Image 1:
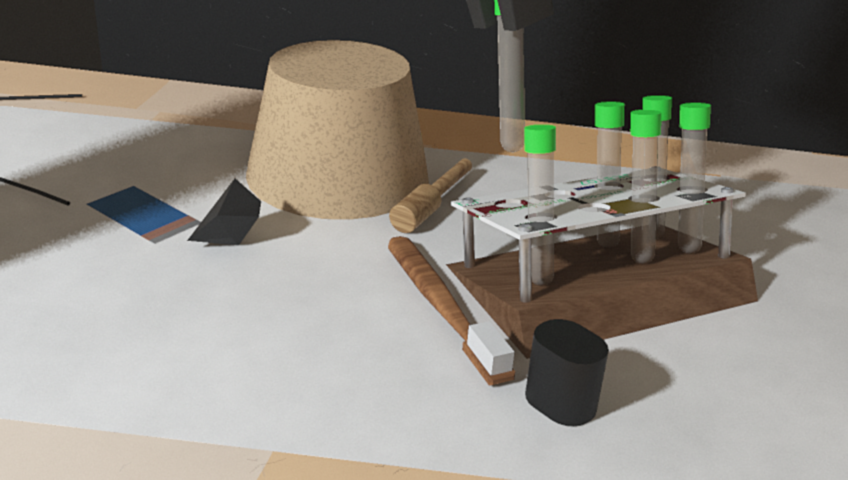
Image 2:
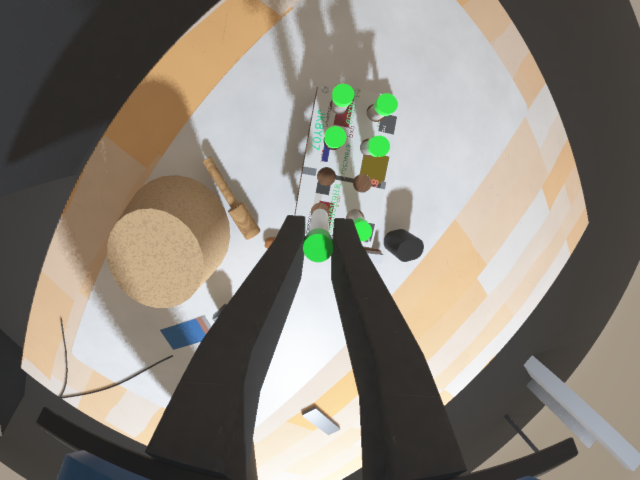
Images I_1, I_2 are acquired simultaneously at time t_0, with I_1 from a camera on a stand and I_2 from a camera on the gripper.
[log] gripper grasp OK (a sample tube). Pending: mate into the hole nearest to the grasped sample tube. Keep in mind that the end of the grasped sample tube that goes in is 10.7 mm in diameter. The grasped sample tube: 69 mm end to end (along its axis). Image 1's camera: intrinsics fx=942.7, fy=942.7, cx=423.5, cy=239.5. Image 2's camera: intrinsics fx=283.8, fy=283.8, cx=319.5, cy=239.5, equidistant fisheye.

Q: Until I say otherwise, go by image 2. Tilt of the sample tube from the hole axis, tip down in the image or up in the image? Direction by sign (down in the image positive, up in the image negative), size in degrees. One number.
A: 0
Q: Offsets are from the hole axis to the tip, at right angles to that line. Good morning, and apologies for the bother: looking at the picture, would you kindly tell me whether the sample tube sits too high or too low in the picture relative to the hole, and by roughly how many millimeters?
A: Too high, by 2.3 mm
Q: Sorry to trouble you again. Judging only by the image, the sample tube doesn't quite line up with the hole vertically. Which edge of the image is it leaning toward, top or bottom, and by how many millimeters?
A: Top, 2.3 mm
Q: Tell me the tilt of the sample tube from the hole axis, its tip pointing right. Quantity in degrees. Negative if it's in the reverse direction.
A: 0
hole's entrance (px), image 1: (509, 203)
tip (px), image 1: (512, 151)
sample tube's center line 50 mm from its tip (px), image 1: (510, 35)
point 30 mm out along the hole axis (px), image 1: (508, 136)
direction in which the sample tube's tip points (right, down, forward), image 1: [0.05, 0.95, 0.30]
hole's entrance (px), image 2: (320, 211)
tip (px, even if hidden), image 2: (320, 215)
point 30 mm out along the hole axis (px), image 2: (319, 221)
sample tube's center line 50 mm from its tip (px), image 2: (318, 236)
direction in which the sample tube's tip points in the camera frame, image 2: [0.01, -0.29, 0.96]
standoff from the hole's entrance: 23.0 mm
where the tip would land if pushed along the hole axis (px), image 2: (320, 208)
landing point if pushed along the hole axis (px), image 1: (513, 202)
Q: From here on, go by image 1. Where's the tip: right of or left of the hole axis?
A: right
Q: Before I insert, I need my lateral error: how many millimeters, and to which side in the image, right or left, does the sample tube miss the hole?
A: 1.9 mm, right
